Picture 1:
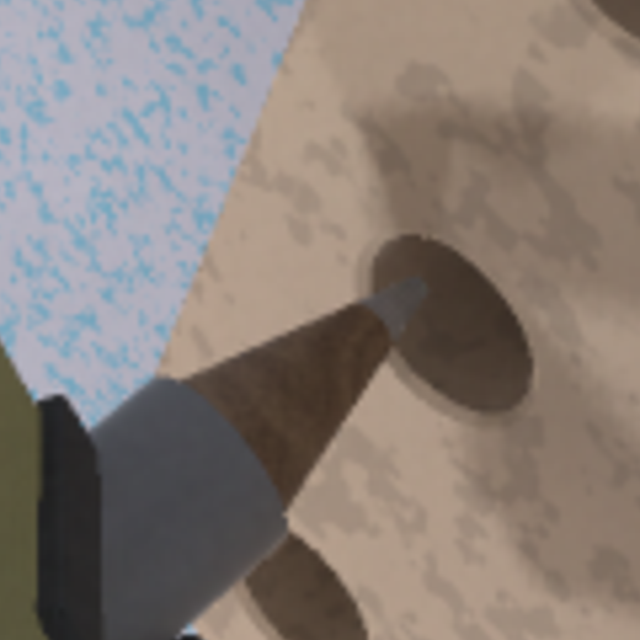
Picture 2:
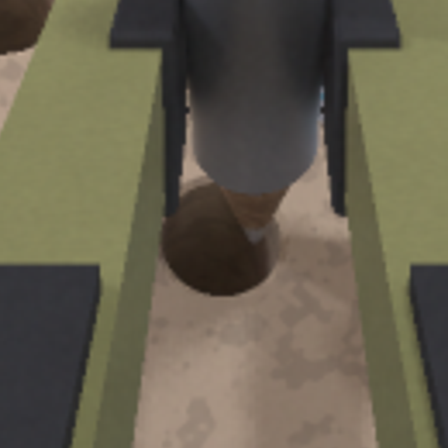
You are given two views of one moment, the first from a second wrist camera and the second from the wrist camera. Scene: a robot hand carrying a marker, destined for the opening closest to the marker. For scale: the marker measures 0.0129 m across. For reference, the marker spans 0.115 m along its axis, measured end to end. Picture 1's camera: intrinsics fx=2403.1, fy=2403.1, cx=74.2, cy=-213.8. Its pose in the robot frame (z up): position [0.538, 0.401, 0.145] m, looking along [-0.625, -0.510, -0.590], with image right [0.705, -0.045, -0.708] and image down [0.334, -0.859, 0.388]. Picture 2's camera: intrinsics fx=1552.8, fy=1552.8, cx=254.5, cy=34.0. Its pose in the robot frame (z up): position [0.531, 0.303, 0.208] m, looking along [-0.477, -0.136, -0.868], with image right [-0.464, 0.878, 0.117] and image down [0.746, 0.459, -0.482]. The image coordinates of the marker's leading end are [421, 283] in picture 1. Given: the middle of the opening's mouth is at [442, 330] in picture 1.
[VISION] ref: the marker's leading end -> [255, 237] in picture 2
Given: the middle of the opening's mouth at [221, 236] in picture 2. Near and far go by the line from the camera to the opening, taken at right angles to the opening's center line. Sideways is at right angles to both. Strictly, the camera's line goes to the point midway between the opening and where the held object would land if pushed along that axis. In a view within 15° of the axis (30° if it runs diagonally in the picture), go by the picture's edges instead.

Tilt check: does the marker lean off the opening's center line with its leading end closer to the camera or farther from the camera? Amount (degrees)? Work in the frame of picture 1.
Closer, 12°
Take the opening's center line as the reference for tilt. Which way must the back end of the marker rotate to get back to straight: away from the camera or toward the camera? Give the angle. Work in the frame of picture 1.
Toward the camera, 12°
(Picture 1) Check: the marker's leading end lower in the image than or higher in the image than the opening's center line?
Higher
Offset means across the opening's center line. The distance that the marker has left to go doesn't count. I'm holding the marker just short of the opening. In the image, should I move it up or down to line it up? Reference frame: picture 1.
down
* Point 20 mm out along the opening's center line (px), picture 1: [243, 498]
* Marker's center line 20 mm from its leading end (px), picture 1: [203, 471]
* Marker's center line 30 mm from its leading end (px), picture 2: [255, 74]
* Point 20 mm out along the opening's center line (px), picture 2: [241, 162]
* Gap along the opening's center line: 0 mm
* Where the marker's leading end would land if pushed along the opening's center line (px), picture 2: [254, 238]
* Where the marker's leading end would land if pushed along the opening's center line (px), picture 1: [423, 281]
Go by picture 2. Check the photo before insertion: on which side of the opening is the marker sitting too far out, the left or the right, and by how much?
The right, 4 mm
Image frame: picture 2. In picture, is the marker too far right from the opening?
Yes
